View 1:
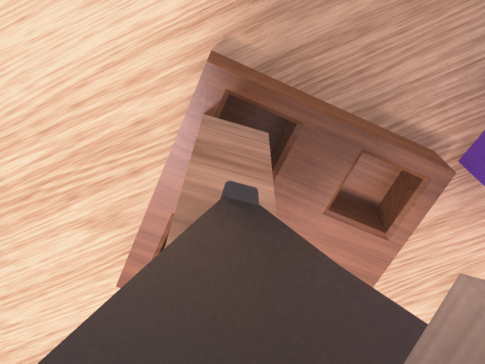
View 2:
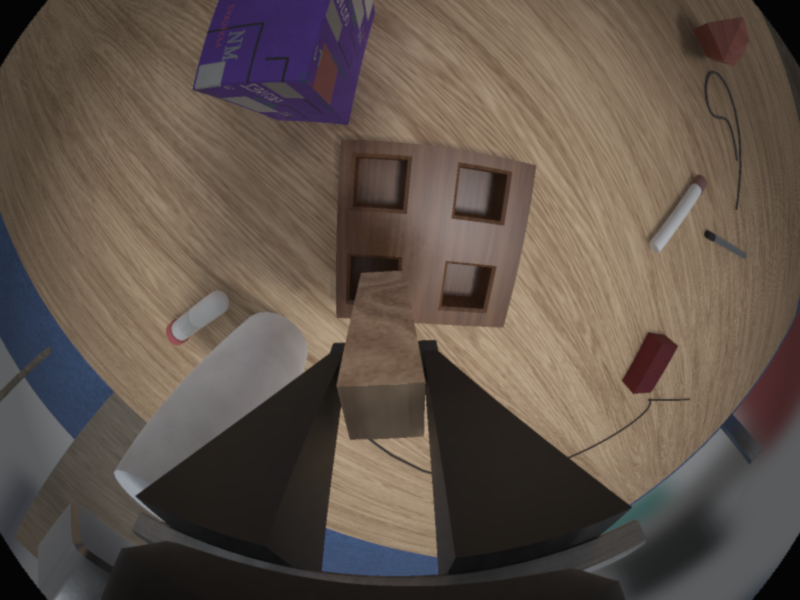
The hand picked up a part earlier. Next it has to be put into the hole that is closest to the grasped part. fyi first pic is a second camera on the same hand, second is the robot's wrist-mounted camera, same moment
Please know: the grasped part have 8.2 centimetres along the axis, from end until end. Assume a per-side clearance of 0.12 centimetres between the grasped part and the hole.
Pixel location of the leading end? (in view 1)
[226, 153]

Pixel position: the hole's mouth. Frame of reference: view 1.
[248, 143]

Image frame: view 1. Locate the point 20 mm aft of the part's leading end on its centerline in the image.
[223, 181]

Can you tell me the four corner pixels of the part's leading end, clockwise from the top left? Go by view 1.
[203, 114], [268, 132], [248, 189], [187, 172]

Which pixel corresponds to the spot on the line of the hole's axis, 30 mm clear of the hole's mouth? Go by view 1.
[248, 185]

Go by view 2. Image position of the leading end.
[384, 291]

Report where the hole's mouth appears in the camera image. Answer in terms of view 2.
[373, 281]

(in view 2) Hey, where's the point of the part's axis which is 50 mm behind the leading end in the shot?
[383, 347]

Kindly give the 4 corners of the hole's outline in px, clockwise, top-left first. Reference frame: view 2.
[350, 257], [399, 260], [395, 304], [349, 301]

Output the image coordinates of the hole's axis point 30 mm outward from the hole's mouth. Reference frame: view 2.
[368, 308]

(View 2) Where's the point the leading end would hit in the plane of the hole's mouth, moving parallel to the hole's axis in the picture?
[384, 291]

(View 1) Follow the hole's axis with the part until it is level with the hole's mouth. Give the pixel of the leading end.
[226, 152]

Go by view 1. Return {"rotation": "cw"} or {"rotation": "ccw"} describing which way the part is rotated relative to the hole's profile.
{"rotation": "ccw"}

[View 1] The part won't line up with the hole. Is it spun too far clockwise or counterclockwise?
It's spun 7° too far counterclockwise.

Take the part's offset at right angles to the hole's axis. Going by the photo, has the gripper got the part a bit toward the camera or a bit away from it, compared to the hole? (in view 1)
A bit away from the camera, 3.6 mm.

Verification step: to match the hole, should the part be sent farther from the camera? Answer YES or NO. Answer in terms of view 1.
NO

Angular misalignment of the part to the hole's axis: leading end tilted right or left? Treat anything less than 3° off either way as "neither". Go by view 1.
neither
